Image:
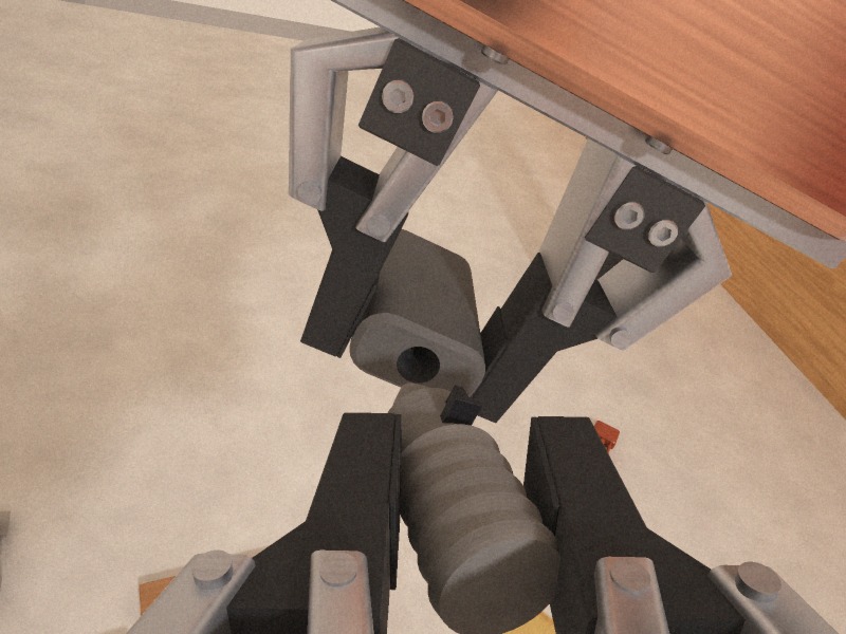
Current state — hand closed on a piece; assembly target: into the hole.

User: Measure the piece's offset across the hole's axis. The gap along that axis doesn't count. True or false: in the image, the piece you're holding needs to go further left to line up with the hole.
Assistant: False

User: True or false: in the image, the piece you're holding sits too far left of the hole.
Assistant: True

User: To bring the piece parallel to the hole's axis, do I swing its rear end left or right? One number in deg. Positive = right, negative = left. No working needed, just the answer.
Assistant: -16.2

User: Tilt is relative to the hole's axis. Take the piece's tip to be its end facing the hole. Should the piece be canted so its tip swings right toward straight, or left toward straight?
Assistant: Right

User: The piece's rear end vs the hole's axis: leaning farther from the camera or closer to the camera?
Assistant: closer

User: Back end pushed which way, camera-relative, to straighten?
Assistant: Away from the camera.
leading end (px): [408, 390]
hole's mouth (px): [418, 365]
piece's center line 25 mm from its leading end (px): [443, 464]
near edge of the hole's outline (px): [419, 346]
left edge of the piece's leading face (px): [399, 391]
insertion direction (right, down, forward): [0.02, -0.47, 0.88]
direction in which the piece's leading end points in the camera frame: [-0.26, -0.43, 0.87]
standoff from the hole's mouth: 10.7 mm
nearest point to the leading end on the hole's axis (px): [417, 391]
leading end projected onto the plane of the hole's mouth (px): [409, 363]
